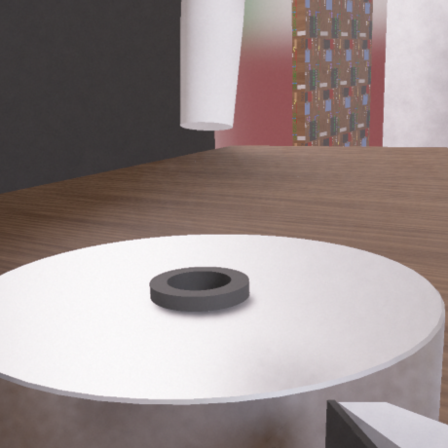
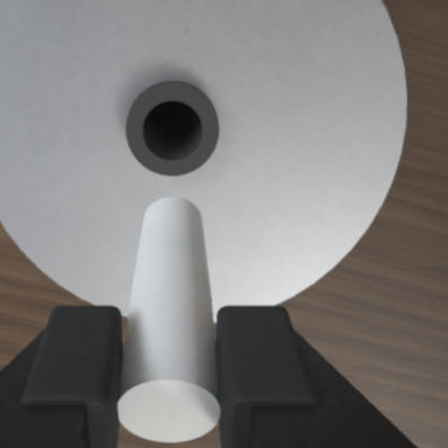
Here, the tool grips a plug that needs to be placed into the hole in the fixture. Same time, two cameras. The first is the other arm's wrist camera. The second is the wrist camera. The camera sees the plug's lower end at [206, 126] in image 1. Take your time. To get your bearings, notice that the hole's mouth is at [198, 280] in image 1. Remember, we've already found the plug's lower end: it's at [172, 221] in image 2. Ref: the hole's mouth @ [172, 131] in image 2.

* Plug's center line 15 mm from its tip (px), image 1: [210, 54]
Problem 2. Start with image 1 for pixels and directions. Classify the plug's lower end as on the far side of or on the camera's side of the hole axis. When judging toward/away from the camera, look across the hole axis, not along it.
Far side
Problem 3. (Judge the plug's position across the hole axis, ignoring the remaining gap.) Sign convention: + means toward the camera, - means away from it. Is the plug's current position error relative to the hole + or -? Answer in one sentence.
The error is -.
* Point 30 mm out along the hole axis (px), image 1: [192, 137]
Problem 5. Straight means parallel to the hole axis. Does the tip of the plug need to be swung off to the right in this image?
Yes.
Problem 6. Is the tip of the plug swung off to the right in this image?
No.
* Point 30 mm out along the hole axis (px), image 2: [173, 171]
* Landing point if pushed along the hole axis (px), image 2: [172, 170]
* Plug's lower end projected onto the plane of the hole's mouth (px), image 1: [212, 268]
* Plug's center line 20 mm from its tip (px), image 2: [171, 294]
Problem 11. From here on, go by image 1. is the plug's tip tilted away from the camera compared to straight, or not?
no
